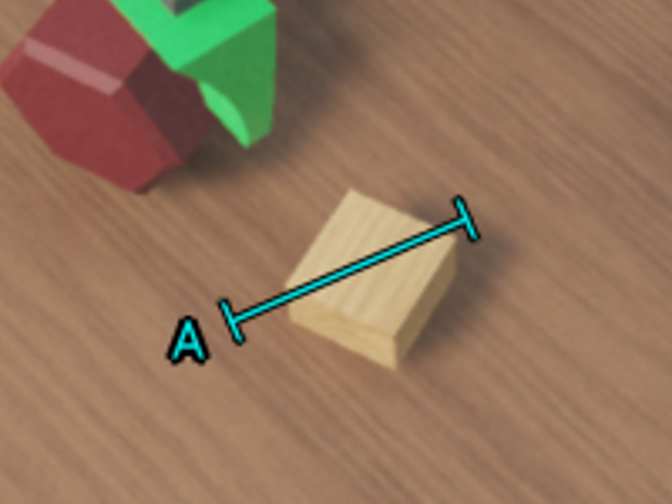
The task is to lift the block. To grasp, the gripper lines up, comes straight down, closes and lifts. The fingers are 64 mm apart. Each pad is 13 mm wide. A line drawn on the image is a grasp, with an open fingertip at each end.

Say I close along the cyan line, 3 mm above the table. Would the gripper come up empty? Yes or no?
No
